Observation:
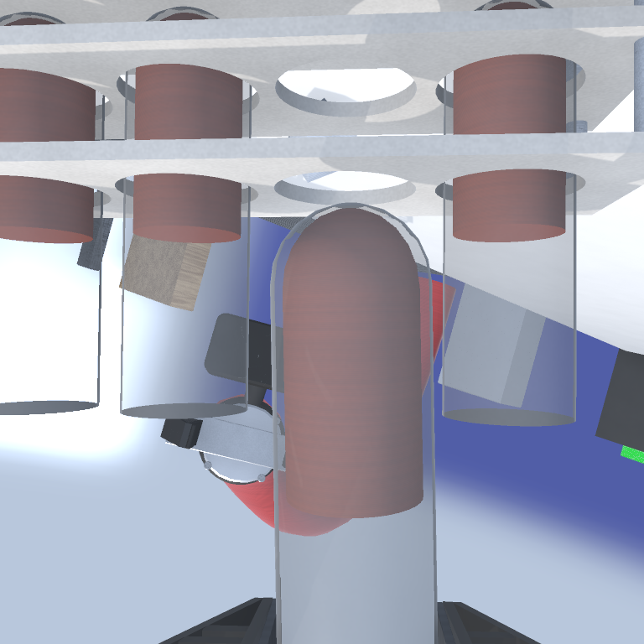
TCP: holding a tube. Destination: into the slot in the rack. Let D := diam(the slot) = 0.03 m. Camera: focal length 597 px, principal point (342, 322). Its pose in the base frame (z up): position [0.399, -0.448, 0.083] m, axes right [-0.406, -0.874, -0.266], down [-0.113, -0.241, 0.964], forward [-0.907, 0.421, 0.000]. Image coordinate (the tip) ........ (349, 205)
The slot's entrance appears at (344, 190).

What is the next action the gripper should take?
Shift the tube 28.0 mm away from the viewer. Then guide it straight in.
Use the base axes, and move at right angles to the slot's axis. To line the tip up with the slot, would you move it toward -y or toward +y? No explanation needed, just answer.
+y
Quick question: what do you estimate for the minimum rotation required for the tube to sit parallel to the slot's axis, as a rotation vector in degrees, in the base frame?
[-1, 2, 0]
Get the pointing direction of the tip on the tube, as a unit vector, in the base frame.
[0.13, 0.25, -0.96]
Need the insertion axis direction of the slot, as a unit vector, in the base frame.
[0.09, 0.24, -0.97]
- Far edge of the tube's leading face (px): (349, 208)
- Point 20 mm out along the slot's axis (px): (344, 284)
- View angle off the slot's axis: 76.3°
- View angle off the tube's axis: 79.4°
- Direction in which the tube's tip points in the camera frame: [-0.02, -1.00, -0.01]
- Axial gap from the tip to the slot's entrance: 9.3 mm
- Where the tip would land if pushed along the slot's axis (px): (350, 149)
